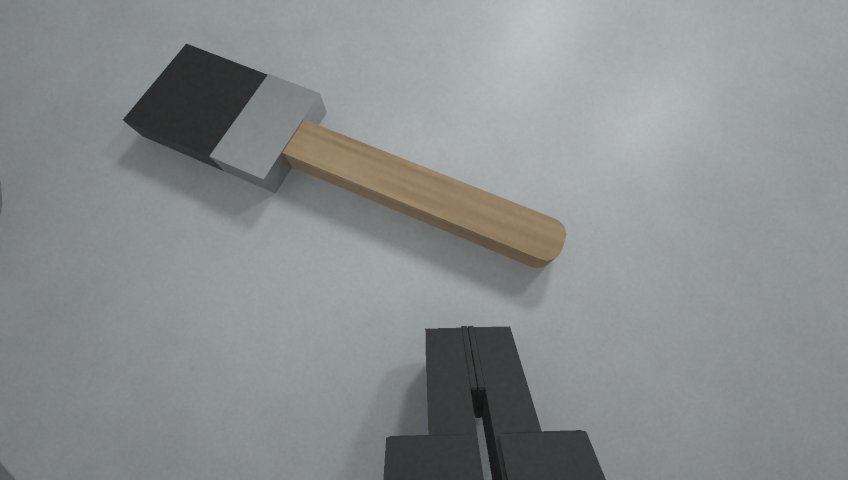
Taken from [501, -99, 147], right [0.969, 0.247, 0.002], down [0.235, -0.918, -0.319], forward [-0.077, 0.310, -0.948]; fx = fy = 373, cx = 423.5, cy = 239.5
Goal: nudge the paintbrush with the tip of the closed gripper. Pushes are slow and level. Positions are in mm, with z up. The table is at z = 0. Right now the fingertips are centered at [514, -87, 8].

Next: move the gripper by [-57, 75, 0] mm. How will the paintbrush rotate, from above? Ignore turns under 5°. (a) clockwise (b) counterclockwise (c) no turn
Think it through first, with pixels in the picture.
The push goes from [466, 339] to [375, 133].
In the picture, it goes mostly up.
The center of mass is at [305, 146].
The push's line passes right of the center of mass.
Pushing up, right of the center of mass, turns it counterclockwise.
Answer: b

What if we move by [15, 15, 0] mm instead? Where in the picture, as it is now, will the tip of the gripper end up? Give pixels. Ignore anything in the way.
[514, 309]

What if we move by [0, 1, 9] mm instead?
[469, 336]
